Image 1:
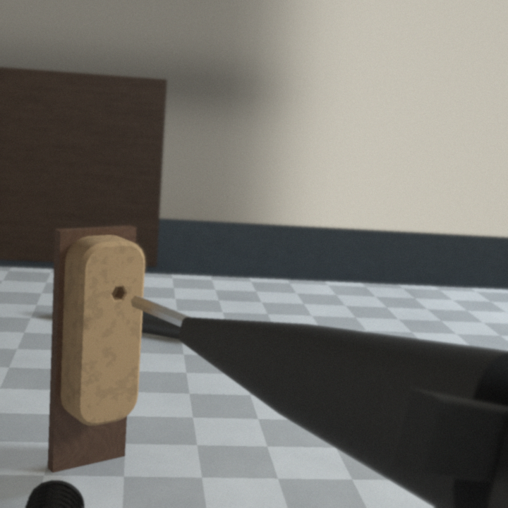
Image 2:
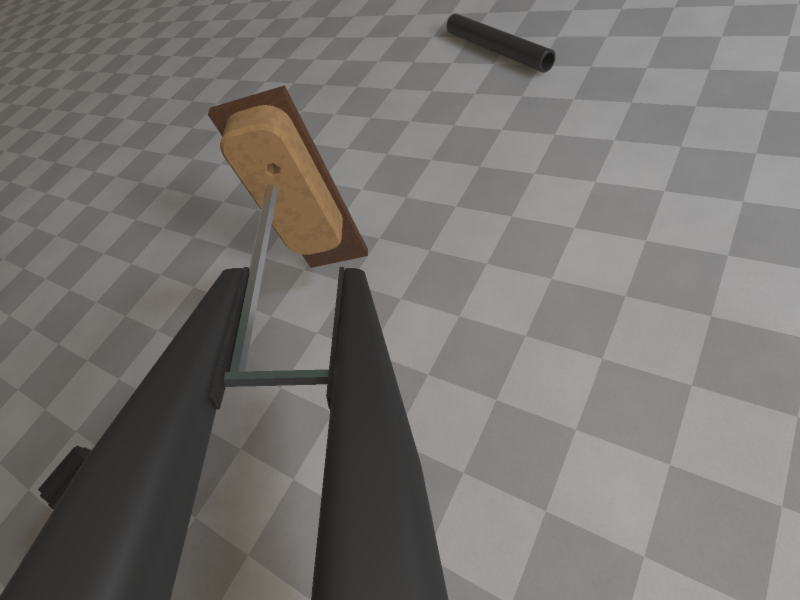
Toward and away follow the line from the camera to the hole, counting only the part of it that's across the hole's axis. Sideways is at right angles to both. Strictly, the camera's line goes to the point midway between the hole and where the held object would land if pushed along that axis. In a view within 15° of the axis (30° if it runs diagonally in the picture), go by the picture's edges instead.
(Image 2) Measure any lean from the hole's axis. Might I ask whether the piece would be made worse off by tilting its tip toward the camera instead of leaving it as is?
No
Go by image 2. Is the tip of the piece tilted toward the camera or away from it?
away
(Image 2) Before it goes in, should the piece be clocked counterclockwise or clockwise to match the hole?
counterclockwise
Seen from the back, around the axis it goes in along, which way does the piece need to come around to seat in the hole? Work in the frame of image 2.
Counterclockwise
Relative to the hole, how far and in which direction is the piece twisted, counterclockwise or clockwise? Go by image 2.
It's twisted 16.5° clockwise.
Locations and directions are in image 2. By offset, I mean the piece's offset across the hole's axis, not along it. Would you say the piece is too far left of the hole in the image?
No
